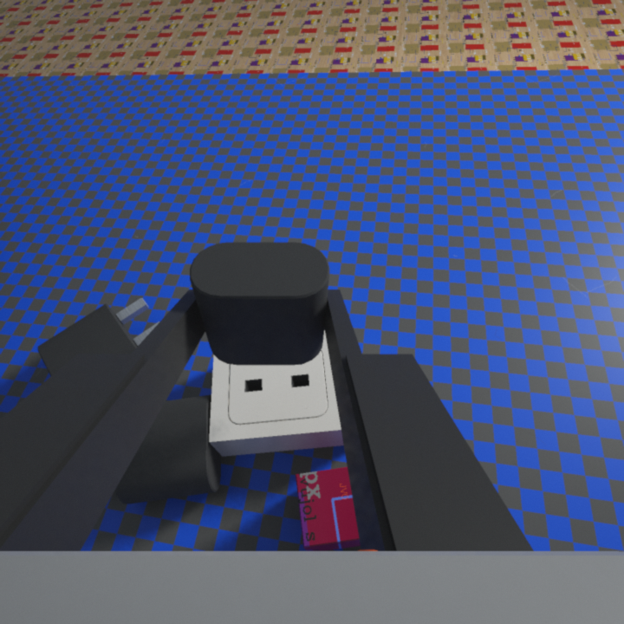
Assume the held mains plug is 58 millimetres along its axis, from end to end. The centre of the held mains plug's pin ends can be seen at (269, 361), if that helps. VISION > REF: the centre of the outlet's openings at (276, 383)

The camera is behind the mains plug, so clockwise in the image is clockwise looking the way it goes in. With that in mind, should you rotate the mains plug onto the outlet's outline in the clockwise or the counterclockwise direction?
Rotate it in the counterclockwise direction.
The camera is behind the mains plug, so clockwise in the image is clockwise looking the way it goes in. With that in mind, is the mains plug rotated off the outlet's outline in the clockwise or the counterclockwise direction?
It's rotated off in the clockwise direction.
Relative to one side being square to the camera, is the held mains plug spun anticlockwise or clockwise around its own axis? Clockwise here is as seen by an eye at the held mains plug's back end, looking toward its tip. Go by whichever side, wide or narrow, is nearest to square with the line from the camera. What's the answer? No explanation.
Clockwise
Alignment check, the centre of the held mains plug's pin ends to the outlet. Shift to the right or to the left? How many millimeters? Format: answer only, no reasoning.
0.1 mm right
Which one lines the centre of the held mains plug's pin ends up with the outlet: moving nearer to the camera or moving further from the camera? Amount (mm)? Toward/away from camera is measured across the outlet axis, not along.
0.2 mm further
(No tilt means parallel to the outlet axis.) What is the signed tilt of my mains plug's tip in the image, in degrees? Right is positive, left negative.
-7°
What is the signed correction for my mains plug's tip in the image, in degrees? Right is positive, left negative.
7°
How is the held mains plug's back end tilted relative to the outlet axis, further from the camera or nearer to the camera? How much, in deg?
1 deg further
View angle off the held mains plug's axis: 30 deg
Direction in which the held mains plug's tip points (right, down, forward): [0.00, 0.60, 0.80]
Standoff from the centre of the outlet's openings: 22.8 mm
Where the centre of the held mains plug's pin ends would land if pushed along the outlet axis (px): (276, 383)
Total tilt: 7 deg
